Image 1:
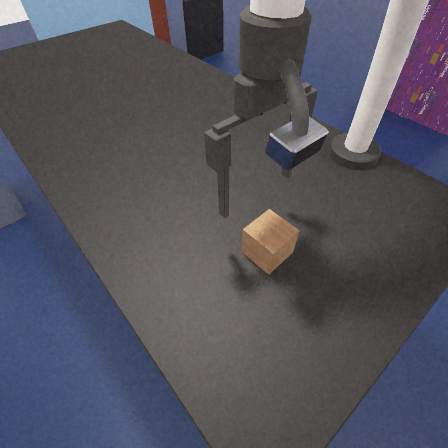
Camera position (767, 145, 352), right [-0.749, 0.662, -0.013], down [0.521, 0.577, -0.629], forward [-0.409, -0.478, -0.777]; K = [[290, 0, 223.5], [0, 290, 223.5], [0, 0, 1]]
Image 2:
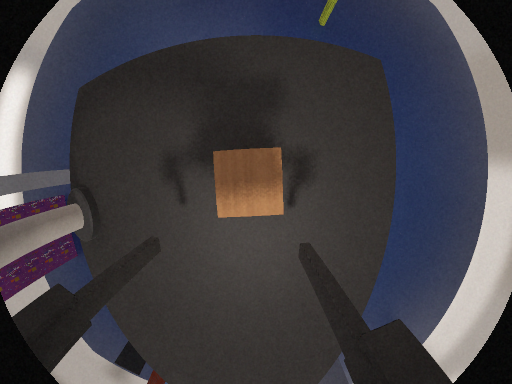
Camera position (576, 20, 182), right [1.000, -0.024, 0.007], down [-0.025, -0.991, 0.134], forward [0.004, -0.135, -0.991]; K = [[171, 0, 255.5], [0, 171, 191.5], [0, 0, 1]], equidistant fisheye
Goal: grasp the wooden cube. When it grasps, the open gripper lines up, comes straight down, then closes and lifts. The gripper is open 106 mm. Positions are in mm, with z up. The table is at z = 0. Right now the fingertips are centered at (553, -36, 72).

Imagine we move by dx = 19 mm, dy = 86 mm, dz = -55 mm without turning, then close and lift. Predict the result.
The fingers miss it, and close on air.
